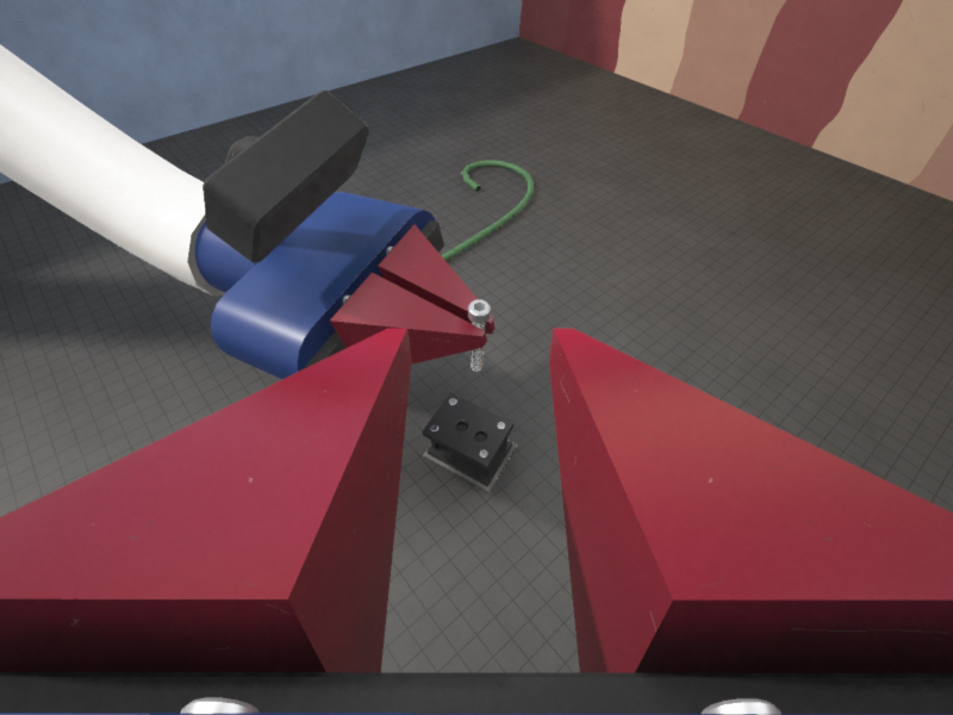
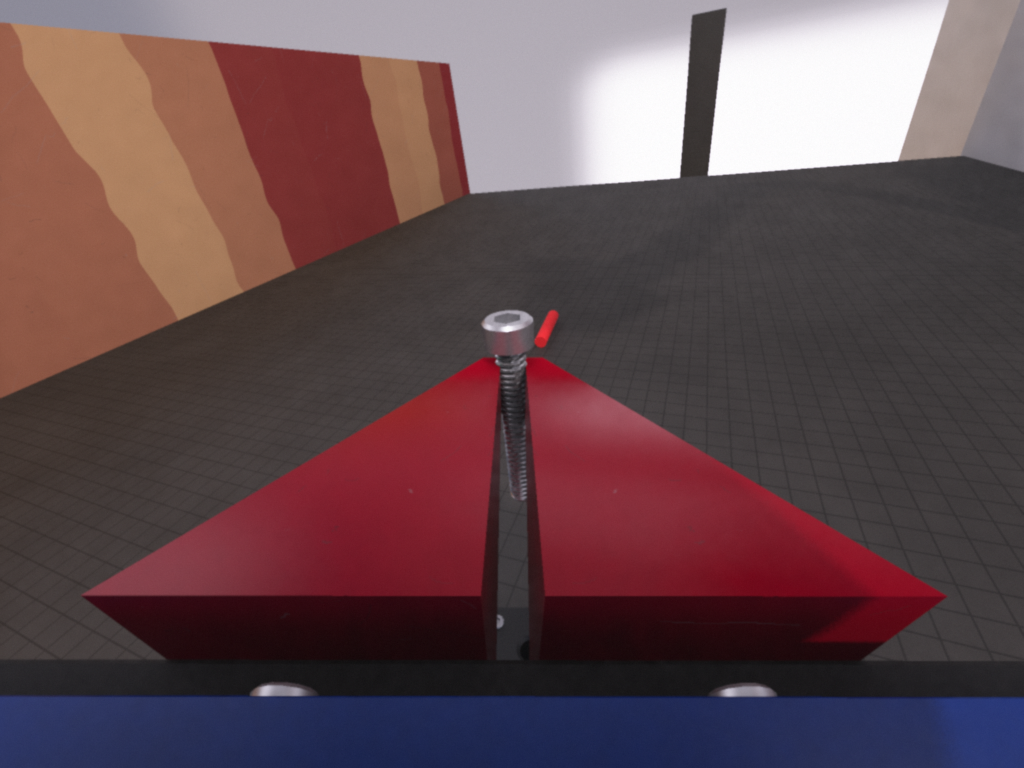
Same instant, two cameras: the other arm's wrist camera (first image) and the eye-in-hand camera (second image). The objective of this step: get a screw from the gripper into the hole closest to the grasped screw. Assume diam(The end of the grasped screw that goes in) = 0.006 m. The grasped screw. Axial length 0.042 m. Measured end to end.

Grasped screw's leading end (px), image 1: [476, 366]
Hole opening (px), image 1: [480, 435]
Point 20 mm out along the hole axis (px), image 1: [479, 418]
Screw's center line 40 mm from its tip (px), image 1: [479, 310]
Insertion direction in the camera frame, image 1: [0.03, 0.59, 0.80]
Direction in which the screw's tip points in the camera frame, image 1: [-0.03, 0.60, 0.80]
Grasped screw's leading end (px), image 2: [523, 493]
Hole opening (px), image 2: [530, 649]
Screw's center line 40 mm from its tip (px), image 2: [508, 330]
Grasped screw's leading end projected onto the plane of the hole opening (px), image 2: [530, 650]
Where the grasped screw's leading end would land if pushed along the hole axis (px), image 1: [480, 434]

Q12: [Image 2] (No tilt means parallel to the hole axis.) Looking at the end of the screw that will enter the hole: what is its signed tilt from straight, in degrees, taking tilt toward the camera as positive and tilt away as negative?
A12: 3°

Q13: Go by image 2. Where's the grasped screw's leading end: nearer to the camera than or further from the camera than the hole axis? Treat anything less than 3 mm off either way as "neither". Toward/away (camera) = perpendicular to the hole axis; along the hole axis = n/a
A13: neither

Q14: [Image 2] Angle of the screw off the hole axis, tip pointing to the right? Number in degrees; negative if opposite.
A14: 2

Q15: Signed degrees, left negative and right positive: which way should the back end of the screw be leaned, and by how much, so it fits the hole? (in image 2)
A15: +2°

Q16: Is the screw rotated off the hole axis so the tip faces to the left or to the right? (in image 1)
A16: Left

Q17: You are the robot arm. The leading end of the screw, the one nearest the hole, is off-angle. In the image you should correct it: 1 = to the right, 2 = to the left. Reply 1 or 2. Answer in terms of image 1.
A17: 1
